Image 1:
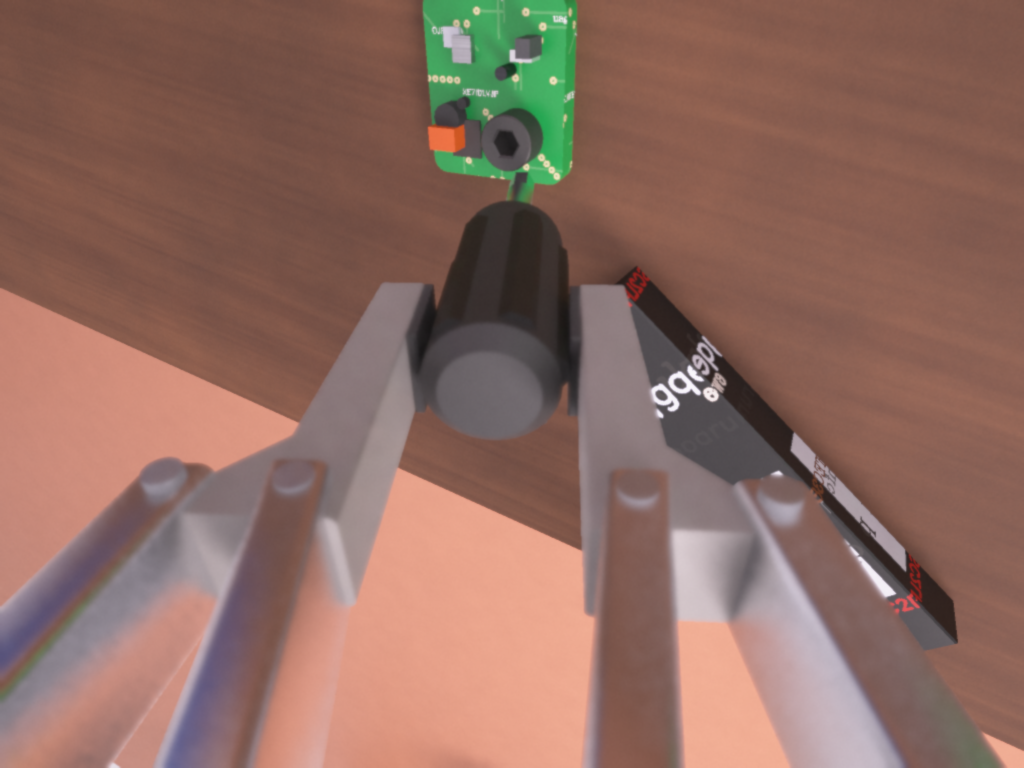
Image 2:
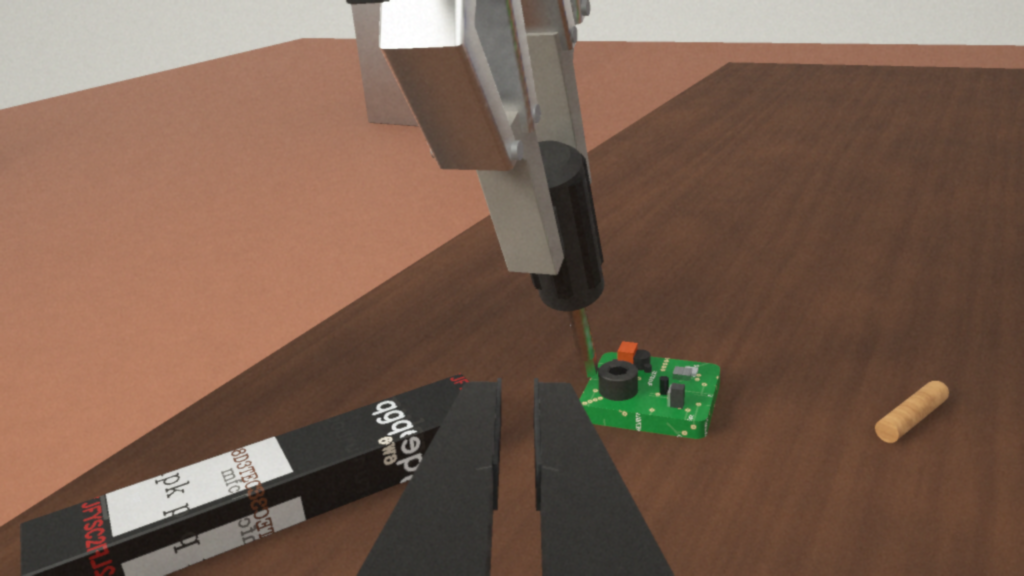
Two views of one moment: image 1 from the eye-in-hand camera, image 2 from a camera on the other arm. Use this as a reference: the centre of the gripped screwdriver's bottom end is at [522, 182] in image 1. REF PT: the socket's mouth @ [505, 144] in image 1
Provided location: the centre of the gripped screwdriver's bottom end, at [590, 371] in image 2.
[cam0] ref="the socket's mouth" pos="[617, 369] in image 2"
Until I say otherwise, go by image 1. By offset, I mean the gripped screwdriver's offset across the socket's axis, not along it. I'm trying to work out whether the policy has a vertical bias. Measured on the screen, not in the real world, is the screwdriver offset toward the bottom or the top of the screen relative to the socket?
Bottom
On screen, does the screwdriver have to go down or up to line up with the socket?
Up
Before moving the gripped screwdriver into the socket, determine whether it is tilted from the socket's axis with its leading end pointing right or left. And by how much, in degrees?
21° left
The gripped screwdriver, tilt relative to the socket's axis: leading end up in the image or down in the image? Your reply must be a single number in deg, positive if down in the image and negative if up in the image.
0
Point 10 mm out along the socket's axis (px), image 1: [488, 153]
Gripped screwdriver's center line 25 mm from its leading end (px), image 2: [580, 326]
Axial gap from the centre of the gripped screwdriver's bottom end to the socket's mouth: 1.2 mm
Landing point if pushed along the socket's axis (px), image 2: [590, 374]
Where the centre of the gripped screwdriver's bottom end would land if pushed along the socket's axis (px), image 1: [523, 180]
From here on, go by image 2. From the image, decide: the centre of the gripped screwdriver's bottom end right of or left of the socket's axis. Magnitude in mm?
10.3 mm left
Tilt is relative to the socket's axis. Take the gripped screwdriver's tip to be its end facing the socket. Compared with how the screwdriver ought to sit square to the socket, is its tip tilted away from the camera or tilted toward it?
Away from the camera
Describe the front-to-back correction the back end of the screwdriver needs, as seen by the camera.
Leaning away from the camera
